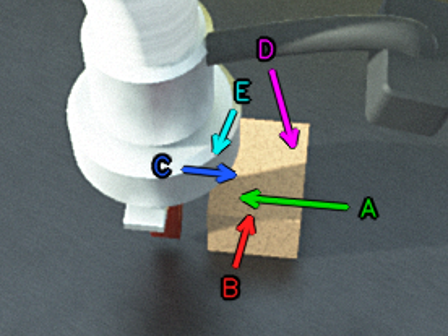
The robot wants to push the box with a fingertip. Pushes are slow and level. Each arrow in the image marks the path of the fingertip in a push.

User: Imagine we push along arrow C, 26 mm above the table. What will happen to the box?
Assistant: It slides along with almost no turn.
